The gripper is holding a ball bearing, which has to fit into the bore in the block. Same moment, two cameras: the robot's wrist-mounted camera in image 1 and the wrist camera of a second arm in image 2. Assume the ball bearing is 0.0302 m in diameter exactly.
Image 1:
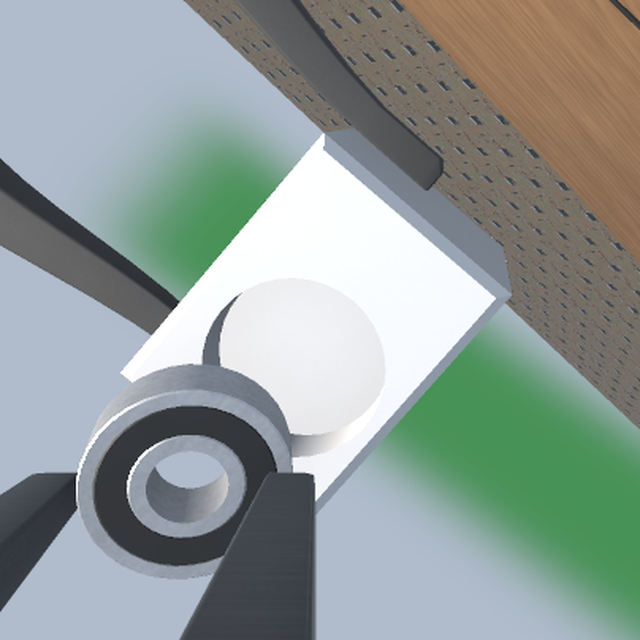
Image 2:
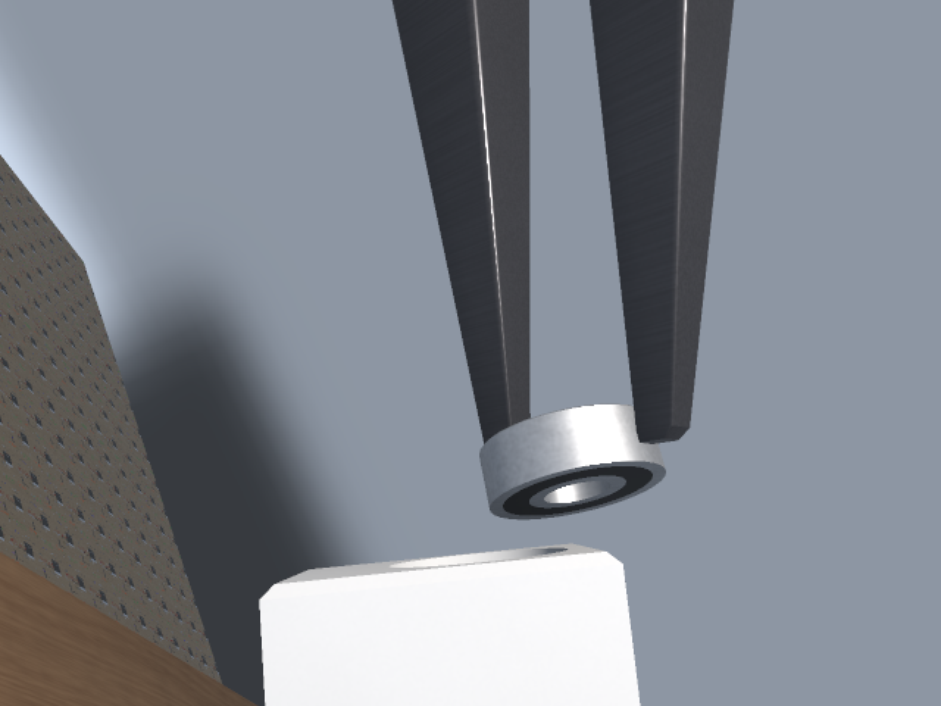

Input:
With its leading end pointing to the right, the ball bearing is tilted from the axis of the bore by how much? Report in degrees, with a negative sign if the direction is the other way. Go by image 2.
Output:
6
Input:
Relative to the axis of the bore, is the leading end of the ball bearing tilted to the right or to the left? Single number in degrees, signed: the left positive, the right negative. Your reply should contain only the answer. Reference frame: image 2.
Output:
-6
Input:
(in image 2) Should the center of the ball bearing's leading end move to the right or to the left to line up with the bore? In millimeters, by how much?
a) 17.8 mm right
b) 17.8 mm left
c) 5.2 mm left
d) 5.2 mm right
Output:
b
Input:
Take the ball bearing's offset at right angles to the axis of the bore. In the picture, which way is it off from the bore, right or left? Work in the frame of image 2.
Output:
right
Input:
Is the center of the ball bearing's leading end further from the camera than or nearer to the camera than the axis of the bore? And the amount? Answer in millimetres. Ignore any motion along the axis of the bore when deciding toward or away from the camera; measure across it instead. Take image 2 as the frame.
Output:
1.9 mm nearer
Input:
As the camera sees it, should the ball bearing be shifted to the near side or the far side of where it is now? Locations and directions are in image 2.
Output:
the far side
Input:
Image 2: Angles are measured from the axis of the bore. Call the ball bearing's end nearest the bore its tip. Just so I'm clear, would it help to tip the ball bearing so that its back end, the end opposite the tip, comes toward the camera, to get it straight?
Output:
Yes
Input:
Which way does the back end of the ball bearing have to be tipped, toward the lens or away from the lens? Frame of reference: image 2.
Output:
Toward the lens
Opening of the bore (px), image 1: (293, 368)
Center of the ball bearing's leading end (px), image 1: (192, 454)
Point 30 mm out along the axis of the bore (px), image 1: (244, 437)
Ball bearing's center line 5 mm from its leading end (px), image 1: (190, 470)
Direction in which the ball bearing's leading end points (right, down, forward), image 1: [-0.24, -0.22, 0.95]
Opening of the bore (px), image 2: (478, 557)
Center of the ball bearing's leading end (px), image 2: (577, 492)
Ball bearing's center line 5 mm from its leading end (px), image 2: (570, 464)
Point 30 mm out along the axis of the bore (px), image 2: (461, 382)
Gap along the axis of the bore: 9.2 mm
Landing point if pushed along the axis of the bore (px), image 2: (584, 548)
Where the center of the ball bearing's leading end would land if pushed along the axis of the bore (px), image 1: (210, 432)
